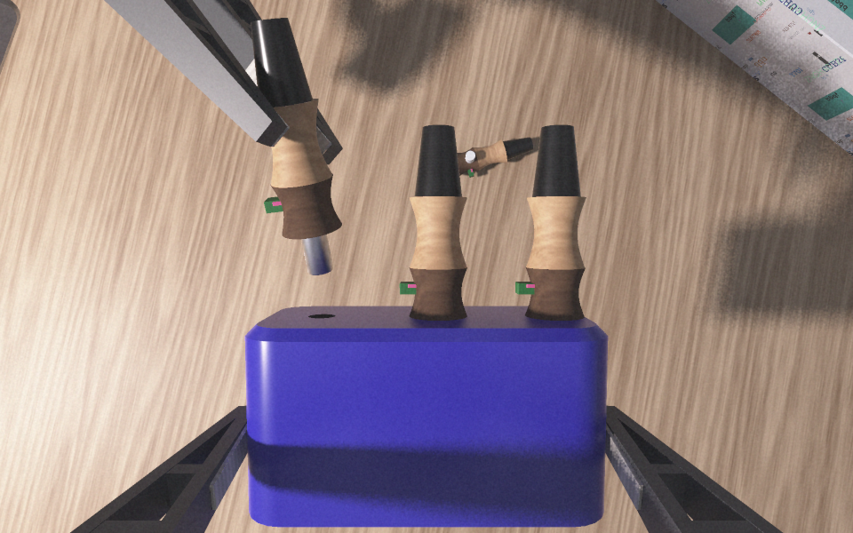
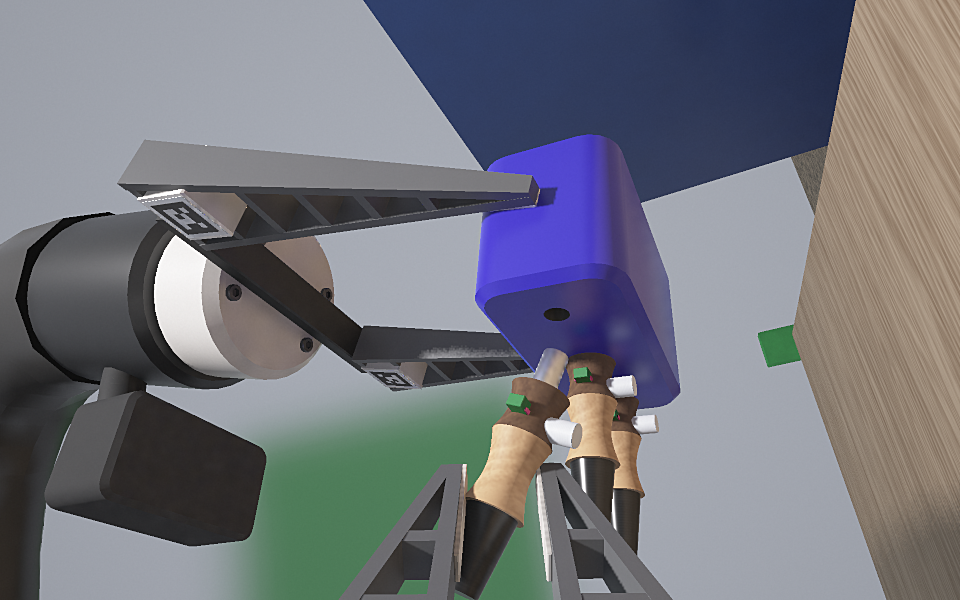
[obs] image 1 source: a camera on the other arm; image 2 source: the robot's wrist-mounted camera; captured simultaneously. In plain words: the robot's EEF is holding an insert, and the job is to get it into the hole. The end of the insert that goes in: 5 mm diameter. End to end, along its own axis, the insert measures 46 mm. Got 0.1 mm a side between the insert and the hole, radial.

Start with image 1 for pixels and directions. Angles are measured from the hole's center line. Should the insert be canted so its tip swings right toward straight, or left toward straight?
Left
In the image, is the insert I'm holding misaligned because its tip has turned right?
Yes
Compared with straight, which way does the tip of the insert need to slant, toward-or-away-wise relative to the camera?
Toward the camera
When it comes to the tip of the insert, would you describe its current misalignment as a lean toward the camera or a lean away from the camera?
Away
